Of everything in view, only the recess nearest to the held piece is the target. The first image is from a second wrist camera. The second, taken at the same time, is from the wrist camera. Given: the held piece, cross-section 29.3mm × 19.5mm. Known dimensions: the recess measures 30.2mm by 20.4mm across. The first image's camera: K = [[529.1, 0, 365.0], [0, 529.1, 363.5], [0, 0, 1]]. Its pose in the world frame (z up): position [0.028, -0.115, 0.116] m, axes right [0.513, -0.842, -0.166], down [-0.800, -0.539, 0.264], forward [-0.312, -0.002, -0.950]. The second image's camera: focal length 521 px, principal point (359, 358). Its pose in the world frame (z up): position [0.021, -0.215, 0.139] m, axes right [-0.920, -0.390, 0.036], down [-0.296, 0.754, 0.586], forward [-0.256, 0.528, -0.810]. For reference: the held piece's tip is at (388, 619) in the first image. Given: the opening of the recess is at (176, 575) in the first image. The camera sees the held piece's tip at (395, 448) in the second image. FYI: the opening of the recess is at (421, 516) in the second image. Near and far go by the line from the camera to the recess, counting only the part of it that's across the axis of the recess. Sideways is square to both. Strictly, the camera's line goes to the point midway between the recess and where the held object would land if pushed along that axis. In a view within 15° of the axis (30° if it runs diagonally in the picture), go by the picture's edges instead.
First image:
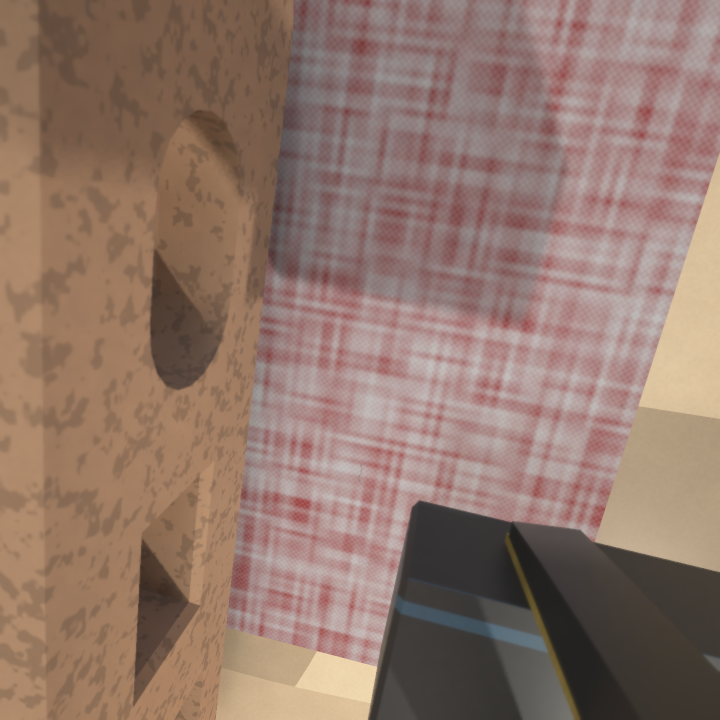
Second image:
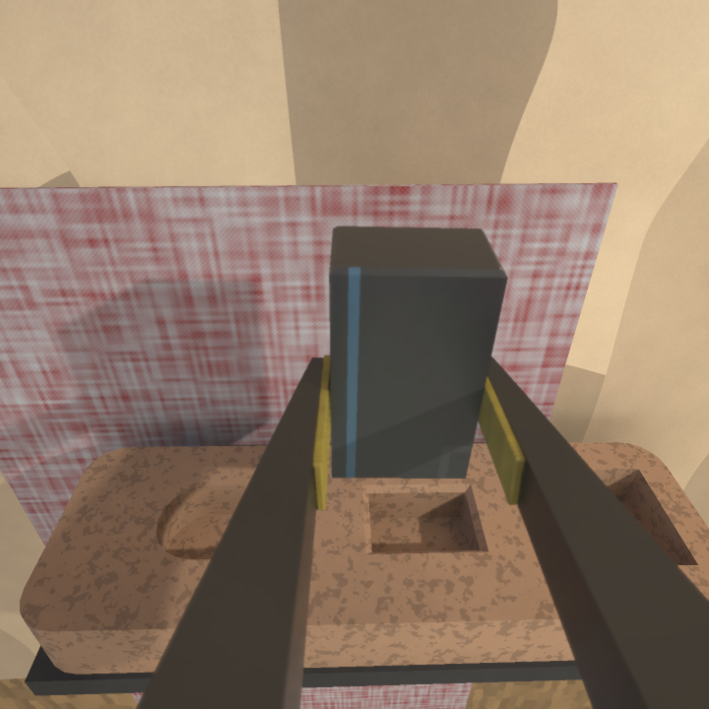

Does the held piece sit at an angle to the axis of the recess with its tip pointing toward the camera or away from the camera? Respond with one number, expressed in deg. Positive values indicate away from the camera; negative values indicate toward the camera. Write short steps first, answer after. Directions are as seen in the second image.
If it were straight, the held piece would be seen about 45° from end-on
It's seen about 45° from end-on
Its back end leans 45 - 45 = 0°
Final answer: 0

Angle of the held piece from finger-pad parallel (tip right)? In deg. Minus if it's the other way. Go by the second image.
-3

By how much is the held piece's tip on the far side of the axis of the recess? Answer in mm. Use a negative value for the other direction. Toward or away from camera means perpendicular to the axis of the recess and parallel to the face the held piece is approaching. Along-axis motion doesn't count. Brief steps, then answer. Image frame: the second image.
The second image: tip at (395, 448), recess at (421, 516)
The first image: tip at (388, 619), recess at (176, 575)
Let g be the gap along the axis, d the offset away from the second image's camera, and s the offset to the right in the second image
s ≈ -8.8 mm
In the second image it looks 13.9 mm out along the axis: 0.62 g + 0.79 d + 0.04 s = 13.9
In the first image it looks 30.7 mm out along the axis: 0.94 g + 0.29 d + 0.17 s = 30.7
Solving: g = 37.8 mm, d = -11.7 mm
Final answer: -11.7

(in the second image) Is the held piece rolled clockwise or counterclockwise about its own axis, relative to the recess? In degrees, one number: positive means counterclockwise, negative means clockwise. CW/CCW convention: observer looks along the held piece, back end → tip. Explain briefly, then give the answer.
Across its tip, its midline runs from (337, 448) to (453, 449)
Matched to the recess, that would run from (337, 449) to (453, 448)
So it's rolled about 1° clockwise
Final answer: -1

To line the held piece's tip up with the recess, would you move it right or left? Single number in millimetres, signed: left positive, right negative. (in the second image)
-8.8
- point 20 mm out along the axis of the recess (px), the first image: (284, 604)
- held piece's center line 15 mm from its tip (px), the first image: (491, 647)
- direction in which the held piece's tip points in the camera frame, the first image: [-0.97, -0.21, 0.11]
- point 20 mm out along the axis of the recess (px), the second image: (428, 469)
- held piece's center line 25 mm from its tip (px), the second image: (403, 362)
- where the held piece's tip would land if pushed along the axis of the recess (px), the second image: (387, 545)
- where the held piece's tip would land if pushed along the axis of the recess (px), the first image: (150, 555)
